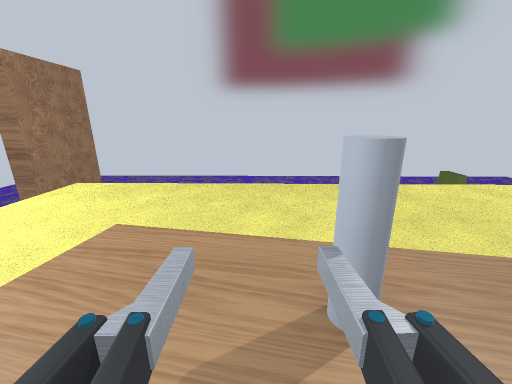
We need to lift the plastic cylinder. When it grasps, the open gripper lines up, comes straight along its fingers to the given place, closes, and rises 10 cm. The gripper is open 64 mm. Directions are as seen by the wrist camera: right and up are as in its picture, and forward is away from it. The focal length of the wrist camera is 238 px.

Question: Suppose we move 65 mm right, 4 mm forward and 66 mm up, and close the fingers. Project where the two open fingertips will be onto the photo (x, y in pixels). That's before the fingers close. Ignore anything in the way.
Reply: (317, 133) and (436, 132)

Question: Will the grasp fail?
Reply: No
